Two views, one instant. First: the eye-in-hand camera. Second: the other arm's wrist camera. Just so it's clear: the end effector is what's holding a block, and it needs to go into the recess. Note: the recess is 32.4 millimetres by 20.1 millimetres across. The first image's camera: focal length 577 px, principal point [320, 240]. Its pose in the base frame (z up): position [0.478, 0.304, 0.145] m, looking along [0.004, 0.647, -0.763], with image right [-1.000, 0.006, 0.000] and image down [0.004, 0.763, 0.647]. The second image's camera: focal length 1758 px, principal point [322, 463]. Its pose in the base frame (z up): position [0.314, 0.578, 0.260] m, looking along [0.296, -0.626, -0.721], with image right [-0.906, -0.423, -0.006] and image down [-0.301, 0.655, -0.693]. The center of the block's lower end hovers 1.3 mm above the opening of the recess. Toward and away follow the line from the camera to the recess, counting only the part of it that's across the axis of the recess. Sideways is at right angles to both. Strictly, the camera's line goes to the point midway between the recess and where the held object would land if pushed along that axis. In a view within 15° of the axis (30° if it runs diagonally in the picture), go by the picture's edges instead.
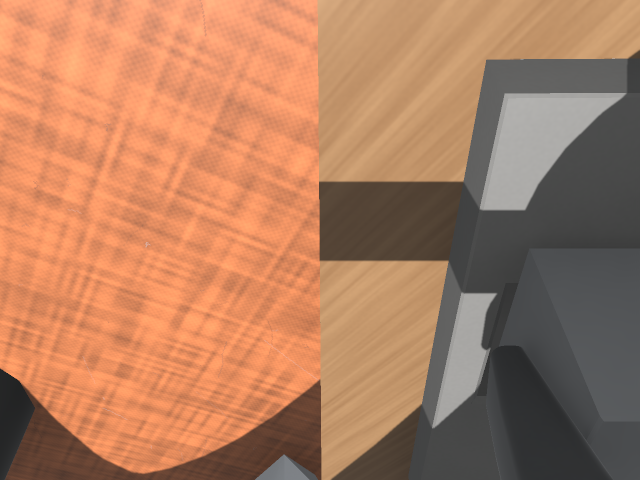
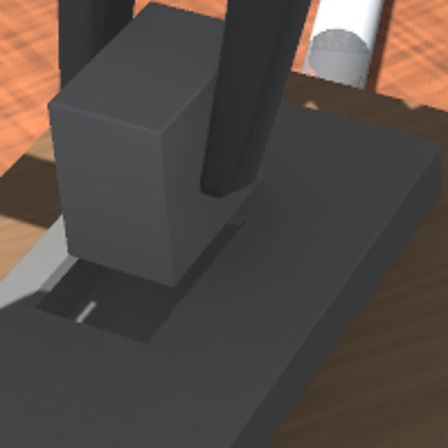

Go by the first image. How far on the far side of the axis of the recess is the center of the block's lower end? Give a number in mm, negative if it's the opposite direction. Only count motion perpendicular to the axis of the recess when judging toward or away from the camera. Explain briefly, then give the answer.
The first image: leading end at [563, 316], recess at [547, 349]
The second image: leading end at [168, 217], recess at [139, 260]
Let g be the gap along the axis, d the offset away from the first image's camera, and s the offset to the right in the first image
s ≈ 4.7 mm
In the first image it looks -4.6 mm out along the axis: 0.81 g + 0.59 d - 0.01 s = -4.6
In the second image it looks 6.7 mm out along the axis: 0.77 g - 0.63 d - 0.06 s = 6.7
Solving: g = 1.3 mm, d = -9.5 mm
=> -9.5
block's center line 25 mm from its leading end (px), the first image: [621, 450]
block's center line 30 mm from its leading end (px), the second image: [154, 63]
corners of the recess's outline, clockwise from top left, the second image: [133, 189], [239, 220], [144, 338], [33, 302]
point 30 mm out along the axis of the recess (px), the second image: [122, 107]
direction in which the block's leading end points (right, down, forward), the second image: [0.01, 0.69, 0.72]
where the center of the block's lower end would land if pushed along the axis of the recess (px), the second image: [168, 223]
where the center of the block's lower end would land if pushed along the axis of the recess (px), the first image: [561, 310]
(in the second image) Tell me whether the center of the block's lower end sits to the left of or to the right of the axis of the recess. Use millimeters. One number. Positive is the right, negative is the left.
5.4
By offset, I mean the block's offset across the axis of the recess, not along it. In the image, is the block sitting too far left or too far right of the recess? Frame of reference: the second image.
Right
